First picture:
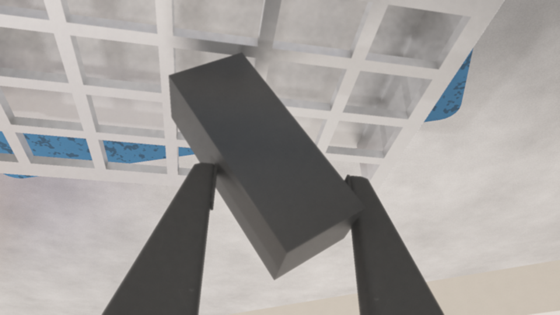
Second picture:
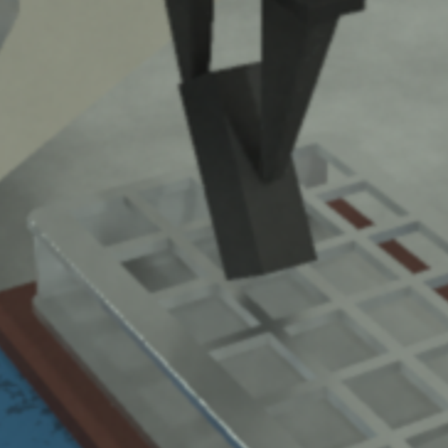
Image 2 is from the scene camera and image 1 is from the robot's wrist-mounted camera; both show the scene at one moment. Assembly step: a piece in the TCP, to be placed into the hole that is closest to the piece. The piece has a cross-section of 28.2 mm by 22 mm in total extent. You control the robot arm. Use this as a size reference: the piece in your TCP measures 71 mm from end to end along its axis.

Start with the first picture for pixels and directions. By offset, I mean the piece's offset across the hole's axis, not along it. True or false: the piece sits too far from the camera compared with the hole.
False
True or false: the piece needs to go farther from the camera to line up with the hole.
True
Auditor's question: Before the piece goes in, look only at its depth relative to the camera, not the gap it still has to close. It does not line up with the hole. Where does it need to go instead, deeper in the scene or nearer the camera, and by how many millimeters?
Deeper in the scene, 5.5 mm
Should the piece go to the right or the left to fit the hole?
It should go to the right.
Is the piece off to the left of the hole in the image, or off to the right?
It's off to the left.
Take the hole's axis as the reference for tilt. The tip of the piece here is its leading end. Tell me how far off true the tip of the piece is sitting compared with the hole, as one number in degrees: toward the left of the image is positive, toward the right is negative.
33°
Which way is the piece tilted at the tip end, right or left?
Left
